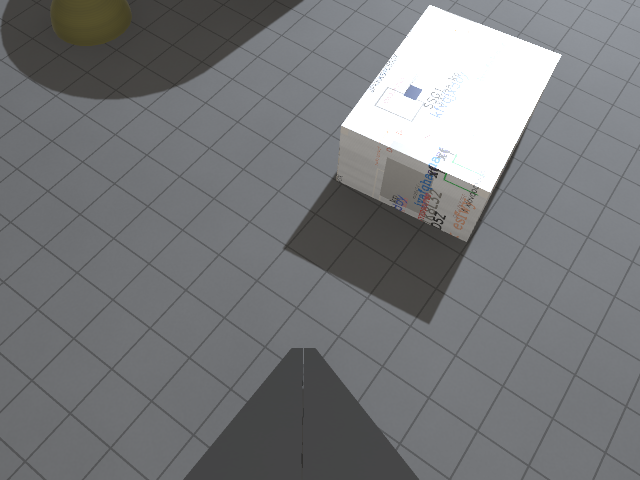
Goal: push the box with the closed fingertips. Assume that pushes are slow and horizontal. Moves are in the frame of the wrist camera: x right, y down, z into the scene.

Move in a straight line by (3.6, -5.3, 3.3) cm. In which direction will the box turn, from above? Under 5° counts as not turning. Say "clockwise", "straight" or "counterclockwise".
straight
